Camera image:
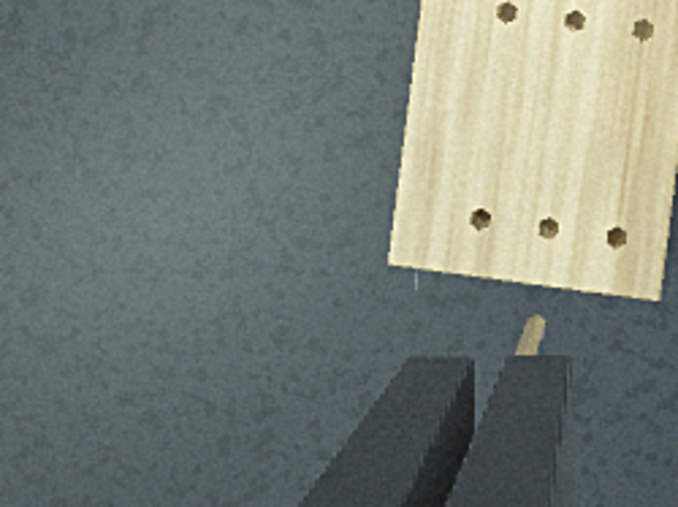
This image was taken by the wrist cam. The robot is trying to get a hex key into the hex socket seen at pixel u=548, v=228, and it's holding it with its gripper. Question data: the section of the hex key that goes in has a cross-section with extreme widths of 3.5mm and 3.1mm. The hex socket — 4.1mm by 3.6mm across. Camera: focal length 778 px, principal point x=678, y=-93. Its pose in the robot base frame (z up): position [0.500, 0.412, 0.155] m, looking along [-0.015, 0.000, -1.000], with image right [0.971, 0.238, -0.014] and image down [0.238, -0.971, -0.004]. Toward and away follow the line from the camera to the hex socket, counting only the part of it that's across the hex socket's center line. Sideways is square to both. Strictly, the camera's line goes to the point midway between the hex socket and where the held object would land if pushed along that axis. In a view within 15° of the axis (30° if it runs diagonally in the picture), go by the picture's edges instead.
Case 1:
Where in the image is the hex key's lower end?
x=536, y=324
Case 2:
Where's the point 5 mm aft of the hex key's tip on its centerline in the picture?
x=531, y=340
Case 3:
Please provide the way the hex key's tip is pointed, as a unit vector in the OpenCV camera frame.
[0.00, 0.01, 1.00]
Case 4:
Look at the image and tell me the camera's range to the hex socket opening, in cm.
15.4 cm
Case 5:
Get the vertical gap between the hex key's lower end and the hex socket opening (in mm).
9.3 mm
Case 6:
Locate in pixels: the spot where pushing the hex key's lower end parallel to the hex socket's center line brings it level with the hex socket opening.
x=546, y=296
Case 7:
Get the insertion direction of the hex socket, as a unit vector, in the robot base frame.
[0.00, 0.00, -1.00]
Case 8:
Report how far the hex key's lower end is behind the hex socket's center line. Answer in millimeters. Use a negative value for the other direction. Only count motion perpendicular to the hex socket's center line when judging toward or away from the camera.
11.4
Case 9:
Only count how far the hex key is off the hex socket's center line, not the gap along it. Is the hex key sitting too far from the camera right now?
Yes
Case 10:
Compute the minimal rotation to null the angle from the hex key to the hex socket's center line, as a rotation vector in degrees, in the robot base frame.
[1, -1, 0]
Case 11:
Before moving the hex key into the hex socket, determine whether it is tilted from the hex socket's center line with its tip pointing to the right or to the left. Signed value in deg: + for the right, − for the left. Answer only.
-1
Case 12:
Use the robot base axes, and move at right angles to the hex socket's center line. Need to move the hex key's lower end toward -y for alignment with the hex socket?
No
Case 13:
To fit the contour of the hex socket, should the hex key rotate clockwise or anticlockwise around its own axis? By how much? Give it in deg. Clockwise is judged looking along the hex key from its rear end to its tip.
Can't tell exactly from this view: probably between 13° clockwise and 20° anticlockwise. I'd look again from closer, or from another side.
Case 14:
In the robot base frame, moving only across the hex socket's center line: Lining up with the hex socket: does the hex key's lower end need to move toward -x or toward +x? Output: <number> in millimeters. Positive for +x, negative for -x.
-2.6
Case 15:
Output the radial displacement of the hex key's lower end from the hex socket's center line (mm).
12.2 mm
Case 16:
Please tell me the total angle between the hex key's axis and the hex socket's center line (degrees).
1°
